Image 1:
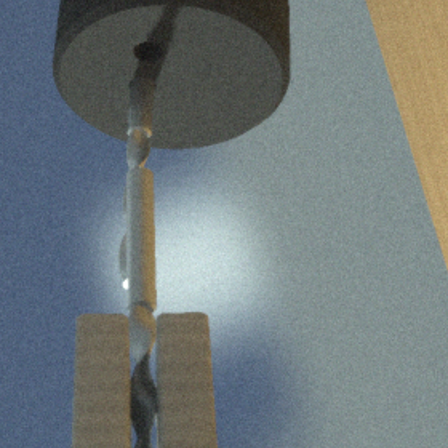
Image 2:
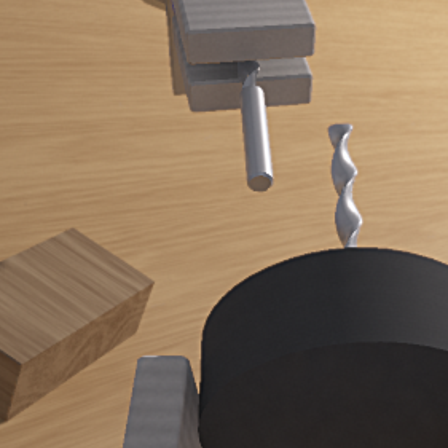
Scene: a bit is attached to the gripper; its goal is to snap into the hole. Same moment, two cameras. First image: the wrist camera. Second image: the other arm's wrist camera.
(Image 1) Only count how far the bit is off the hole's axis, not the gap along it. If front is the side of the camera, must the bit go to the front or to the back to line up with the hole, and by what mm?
To the back, 4.2 mm.

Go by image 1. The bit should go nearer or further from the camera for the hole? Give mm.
Further, 4.2 mm.

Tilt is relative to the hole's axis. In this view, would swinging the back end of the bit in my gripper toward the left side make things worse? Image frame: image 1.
No

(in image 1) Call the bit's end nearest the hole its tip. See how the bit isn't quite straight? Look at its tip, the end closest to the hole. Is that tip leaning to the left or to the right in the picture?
Left

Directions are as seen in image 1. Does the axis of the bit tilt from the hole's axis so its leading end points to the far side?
yes

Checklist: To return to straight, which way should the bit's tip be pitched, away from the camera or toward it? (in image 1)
The tip should be pitched 3° toward the camera.
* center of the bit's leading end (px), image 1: (139, 173)
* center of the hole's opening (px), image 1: (147, 52)
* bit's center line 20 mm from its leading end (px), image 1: (141, 286)
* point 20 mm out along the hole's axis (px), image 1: (141, 148)
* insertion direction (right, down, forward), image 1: [0.05, -0.91, 0.41]
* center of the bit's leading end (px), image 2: (260, 183)
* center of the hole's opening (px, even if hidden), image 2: (291, 320)
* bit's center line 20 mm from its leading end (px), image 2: (253, 107)
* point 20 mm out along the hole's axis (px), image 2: (287, 217)
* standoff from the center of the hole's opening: 27.5 mm
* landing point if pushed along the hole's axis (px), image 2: (262, 321)
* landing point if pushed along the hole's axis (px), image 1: (148, 35)

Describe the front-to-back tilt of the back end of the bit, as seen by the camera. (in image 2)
Leaning away from the camera

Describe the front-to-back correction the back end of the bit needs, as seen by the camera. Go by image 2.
Leaning toward the camera
